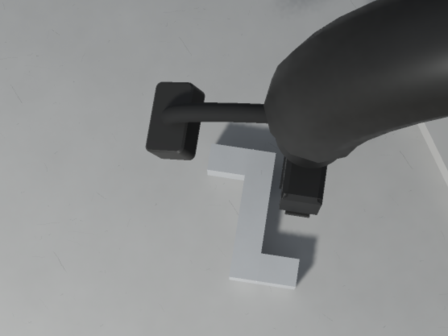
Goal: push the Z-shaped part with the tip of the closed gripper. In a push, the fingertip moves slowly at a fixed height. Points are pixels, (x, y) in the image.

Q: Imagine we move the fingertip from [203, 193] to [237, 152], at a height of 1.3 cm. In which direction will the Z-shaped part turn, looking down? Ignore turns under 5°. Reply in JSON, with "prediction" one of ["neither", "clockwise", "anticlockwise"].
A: {"prediction": "clockwise"}
